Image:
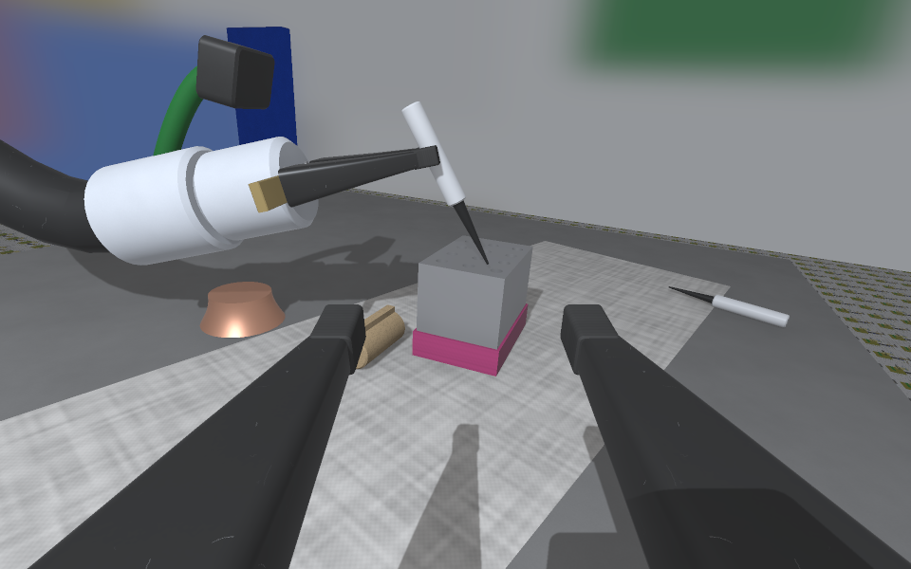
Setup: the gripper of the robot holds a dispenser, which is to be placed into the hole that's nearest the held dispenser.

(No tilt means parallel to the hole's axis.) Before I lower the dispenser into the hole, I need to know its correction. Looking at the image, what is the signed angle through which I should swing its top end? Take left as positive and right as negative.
-30°
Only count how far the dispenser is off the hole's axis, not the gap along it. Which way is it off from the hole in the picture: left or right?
Left
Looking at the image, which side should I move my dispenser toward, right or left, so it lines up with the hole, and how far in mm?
Right, 6.1 mm
